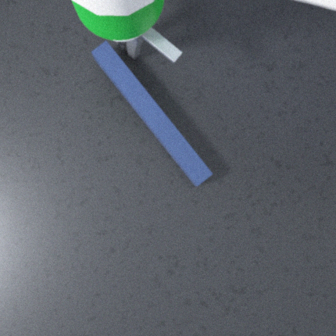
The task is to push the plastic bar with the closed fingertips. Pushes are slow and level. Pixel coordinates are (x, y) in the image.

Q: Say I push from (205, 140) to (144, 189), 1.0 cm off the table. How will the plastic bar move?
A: It slides, and turns clockwise by about 40° (seen from above).
